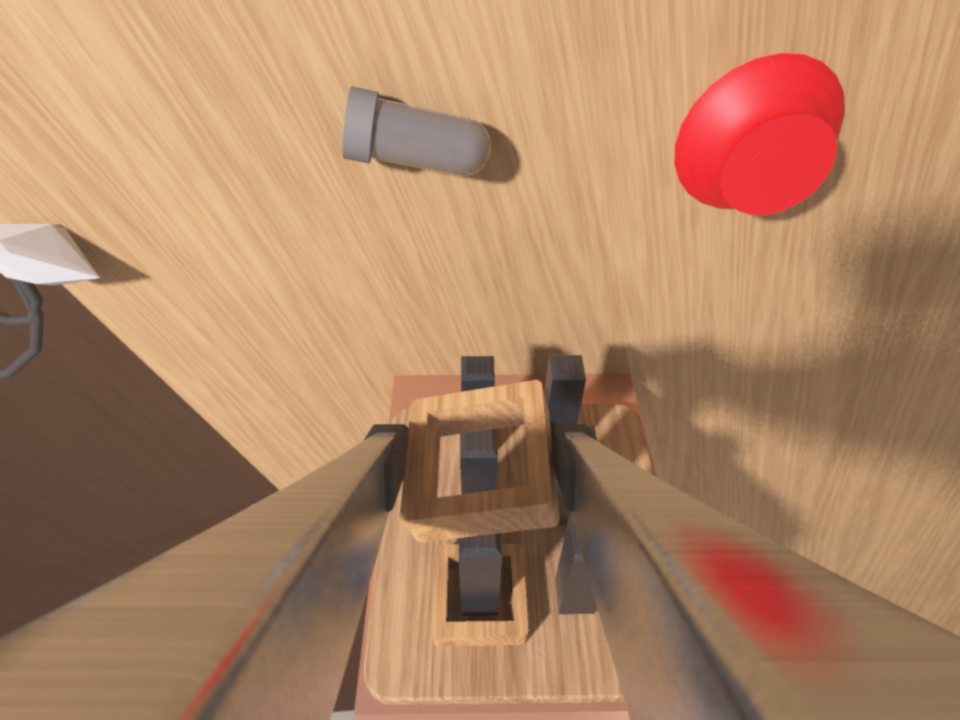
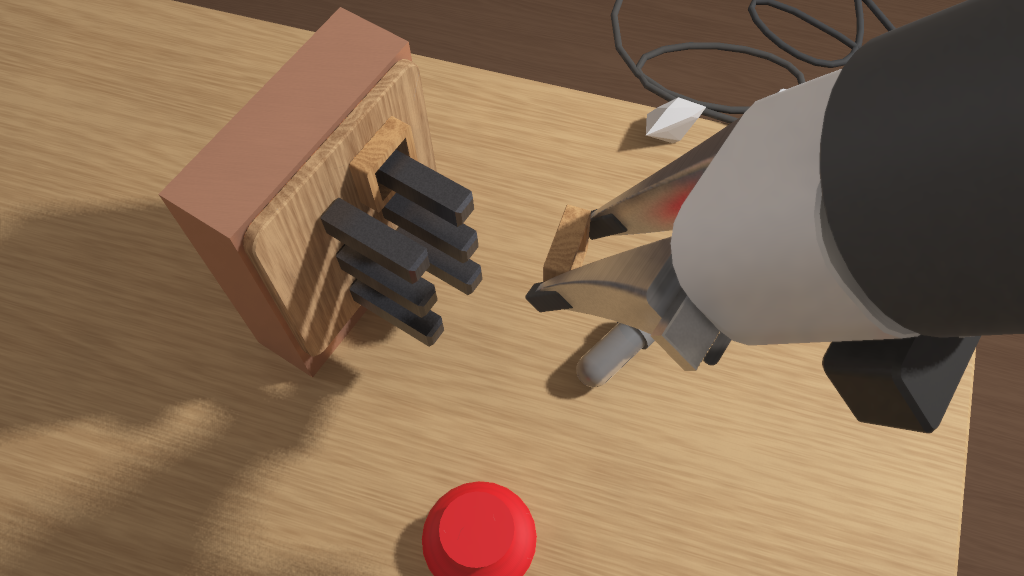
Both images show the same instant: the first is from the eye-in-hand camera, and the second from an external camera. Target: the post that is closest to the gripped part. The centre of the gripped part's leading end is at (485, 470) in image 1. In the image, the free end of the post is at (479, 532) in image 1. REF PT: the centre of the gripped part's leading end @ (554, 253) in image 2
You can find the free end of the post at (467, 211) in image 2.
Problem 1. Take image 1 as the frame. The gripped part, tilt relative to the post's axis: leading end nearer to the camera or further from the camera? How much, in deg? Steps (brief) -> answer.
Leading end at (485, 470)
10 mm back along its center line: (474, 445)
If it were straight, that would be at (486, 444)
The difference has a component of 0.5 px nearer to the camera
At about 4.05 px/mm, that's 0.5 / 4.05 = 0.1 mm
Its rear end leans asin(0.1 / 10) = 1° that way, so its leading end points further from the camera
Answer: 1° further
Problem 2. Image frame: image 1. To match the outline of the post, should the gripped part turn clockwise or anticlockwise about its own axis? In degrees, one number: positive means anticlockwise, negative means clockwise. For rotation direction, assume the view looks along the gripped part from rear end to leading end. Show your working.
Across its leading end, its midline runs from (420, 479) to (553, 461)
Matched to the post, that would run from (420, 480) to (553, 460)
So it's rolled about 1° clockwise
Answer: 1
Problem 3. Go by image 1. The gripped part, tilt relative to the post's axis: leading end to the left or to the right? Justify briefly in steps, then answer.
Leading end at (485, 470)
10 mm back along its center line: (474, 445)
If it were straight, that would be at (486, 444)
The difference has a component of 12.0 px to the left
At about 4.89 px/mm, that's 12.0 / 4.89 = 2.5 mm
Its rear end leans asin(2.5 / 10) = 14° that way, so its leading end points to the right
Answer: right
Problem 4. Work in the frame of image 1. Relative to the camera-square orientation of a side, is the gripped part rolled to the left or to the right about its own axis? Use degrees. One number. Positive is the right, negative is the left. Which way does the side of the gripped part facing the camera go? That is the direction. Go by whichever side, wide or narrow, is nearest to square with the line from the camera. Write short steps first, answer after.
Across its leading end, its midline runs from (420, 479) to (553, 461)
Square to the camera, that would run from (422, 500) to (547, 441)
So it's rolled about 21° to the left
Answer: -21
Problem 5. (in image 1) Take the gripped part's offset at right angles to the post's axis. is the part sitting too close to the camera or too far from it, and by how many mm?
too close to the camera, 7.1 mm
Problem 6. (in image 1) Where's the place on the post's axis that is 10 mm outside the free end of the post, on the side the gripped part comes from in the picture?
(479, 515)
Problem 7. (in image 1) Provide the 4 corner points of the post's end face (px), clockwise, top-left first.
(464, 519), (494, 518), (495, 547), (464, 547)
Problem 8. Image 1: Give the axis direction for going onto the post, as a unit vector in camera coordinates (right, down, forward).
[0.00, 0.68, 0.73]
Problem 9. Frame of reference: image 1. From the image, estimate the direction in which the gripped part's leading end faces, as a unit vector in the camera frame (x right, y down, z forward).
[0.24, 0.65, 0.72]
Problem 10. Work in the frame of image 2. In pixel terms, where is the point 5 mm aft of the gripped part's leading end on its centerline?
(566, 257)
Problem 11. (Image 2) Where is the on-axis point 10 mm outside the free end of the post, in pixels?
(487, 222)
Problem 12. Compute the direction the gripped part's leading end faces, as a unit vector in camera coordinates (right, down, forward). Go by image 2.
[-0.94, -0.28, 0.18]
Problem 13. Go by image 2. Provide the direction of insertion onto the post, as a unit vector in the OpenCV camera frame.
[-0.83, -0.48, 0.27]
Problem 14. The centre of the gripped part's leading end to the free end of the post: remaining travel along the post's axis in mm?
43.1 mm
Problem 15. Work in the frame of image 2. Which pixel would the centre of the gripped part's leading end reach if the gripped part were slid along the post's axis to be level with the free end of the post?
(465, 203)
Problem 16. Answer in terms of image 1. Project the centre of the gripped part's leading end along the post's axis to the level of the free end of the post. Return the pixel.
(484, 557)
